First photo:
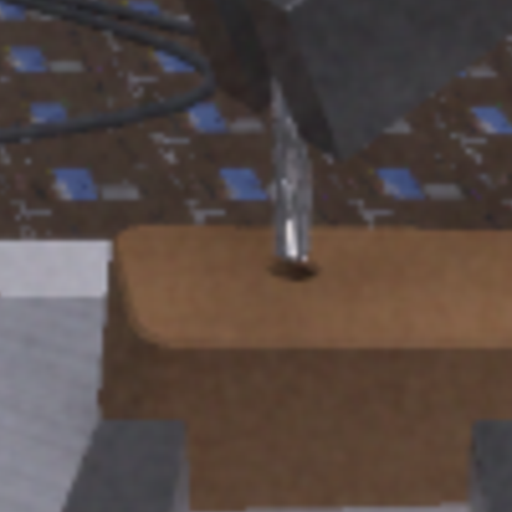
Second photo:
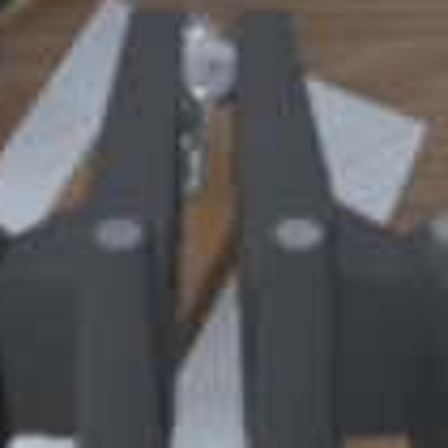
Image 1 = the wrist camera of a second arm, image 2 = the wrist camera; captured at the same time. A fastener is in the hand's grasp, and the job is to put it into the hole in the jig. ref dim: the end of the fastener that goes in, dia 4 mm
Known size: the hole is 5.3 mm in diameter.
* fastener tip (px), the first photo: [292, 255]
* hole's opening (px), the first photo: [291, 267]
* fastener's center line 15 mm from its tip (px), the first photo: [290, 130]
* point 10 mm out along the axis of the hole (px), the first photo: [301, 187]
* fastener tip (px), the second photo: [185, 187]
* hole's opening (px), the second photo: [179, 185]
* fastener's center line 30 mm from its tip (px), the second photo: [208, 81]
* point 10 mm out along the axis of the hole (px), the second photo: [178, 157]
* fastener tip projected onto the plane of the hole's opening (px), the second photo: [185, 190]
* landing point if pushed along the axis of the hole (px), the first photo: [291, 262]
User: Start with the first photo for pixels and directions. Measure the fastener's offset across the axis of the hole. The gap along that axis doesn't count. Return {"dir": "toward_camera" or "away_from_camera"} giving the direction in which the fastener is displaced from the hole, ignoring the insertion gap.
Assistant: {"dir": "away_from_camera"}
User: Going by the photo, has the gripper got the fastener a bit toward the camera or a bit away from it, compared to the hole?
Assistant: A bit away from the camera, 1.2 mm.
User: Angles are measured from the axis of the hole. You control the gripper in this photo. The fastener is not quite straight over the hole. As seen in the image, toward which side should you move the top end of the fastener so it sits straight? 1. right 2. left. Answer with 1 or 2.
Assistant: 1
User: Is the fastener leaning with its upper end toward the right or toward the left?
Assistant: Its upper end is leaning toward the left.
